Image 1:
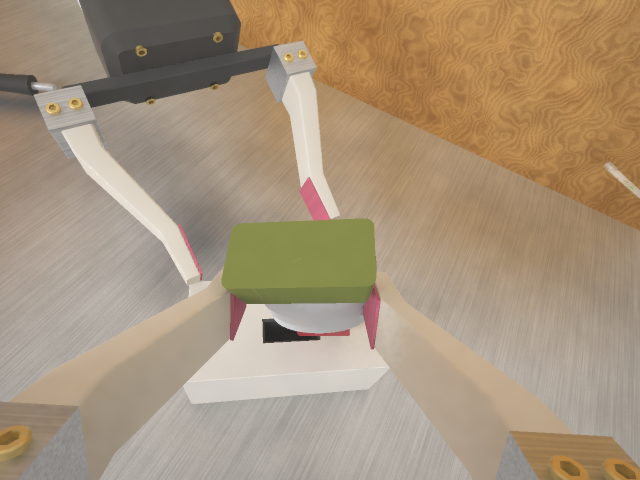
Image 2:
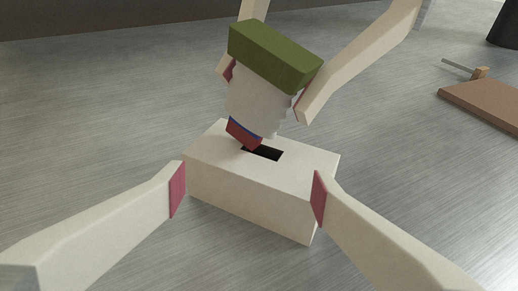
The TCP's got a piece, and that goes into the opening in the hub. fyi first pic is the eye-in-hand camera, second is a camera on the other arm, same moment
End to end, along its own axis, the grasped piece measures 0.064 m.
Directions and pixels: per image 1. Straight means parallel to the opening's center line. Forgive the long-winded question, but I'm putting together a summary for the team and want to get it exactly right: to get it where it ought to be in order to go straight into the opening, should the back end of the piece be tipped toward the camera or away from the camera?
Away
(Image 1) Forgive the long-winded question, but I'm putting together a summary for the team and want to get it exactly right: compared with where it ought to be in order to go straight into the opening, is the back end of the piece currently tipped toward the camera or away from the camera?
Toward
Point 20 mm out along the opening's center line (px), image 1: (296, 309)
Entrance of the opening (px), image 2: (262, 150)
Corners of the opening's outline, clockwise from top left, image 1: (264, 321), (315, 318), (318, 337), (265, 340)
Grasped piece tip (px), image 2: (242, 138)
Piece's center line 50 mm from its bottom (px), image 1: (306, 274)
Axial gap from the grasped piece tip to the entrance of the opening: 3.3 mm
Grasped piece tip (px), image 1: (324, 327)
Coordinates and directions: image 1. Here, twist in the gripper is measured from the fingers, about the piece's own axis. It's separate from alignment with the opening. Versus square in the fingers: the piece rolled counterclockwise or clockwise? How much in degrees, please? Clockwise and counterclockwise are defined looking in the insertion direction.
Counterclockwise, 0.2°
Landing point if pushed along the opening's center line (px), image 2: (242, 142)
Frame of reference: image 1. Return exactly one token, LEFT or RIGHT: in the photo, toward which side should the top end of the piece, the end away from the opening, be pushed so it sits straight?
RIGHT
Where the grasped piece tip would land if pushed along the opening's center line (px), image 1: (323, 329)
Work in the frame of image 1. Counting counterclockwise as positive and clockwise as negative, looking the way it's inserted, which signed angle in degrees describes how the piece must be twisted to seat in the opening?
9.1°
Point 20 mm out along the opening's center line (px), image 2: (263, 122)
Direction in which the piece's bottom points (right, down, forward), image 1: [0.13, 0.53, 0.84]
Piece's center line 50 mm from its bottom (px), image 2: (268, 68)
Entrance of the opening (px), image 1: (291, 329)
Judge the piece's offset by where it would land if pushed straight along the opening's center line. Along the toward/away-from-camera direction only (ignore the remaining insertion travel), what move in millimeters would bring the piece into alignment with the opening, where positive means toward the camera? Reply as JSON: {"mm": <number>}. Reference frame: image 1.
{"mm": 4.8}
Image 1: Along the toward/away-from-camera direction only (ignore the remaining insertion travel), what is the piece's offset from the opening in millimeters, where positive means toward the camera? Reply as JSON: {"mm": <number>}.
{"mm": -4.8}
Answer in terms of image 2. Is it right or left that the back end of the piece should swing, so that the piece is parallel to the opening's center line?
Left
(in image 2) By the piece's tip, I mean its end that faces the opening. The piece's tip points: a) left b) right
a
